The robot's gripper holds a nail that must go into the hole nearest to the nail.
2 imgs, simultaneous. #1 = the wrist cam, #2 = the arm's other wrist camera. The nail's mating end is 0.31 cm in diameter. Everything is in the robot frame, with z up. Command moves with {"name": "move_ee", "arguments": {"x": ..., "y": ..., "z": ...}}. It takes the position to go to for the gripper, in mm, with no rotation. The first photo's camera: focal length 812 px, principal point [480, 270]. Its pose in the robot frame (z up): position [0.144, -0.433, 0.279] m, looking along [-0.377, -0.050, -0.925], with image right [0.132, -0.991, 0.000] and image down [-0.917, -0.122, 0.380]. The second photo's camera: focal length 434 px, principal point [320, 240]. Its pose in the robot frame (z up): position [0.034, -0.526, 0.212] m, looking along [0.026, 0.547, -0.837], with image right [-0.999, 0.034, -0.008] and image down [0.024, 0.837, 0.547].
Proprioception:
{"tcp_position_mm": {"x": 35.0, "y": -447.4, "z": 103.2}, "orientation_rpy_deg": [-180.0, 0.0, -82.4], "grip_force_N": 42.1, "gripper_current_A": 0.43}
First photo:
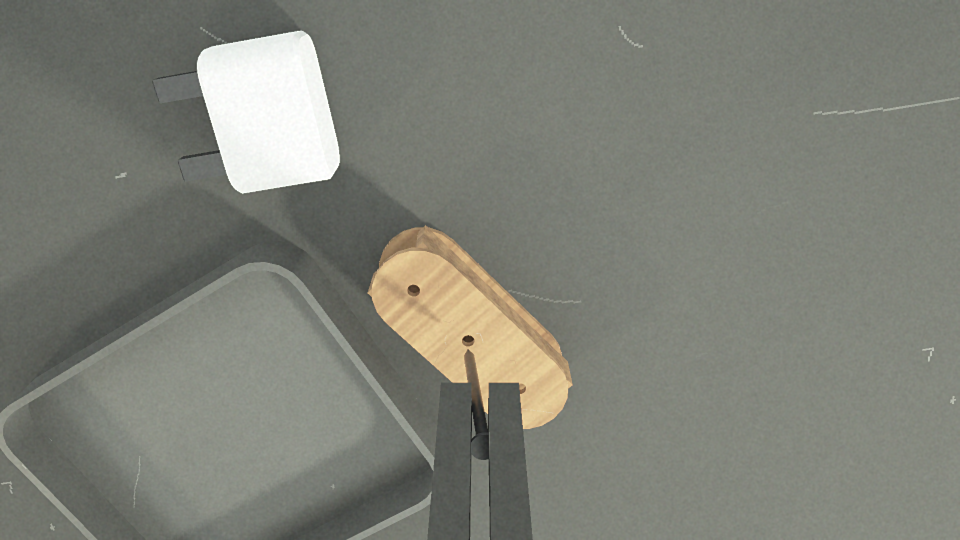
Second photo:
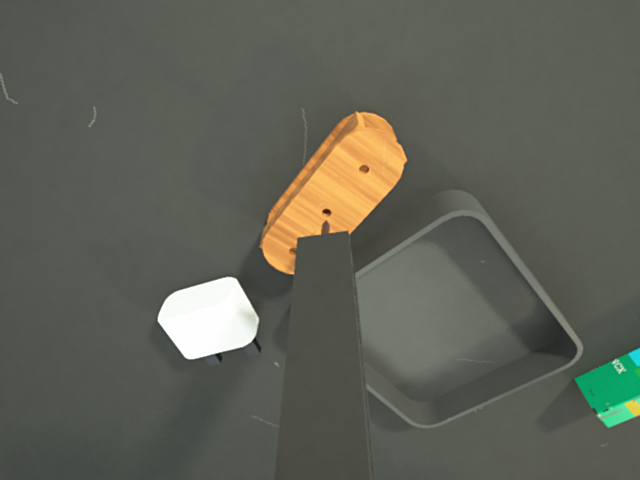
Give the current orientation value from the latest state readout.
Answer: [-180.0, 0.0, -82.4]

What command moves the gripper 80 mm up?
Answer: {"name": "move_ee", "arguments": {"x": 35.0, "y": -447.4, "z": 183.2}}

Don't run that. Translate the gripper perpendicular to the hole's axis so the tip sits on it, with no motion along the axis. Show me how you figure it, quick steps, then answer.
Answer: Now at {"x": 35.0, "y": -447.4, "z": 103.2}
Move by {"x": -0.1, "y": 0.0, "z": 0.0}
x: 35.0 - 0.1 = 34.9
y: -447.4 + 0.0 = -447.4
z: 103.2 + 0.0 = 103.2
Answer: {"name": "move_ee", "arguments": {"x": 34.9, "y": -447.4, "z": 103.2}}
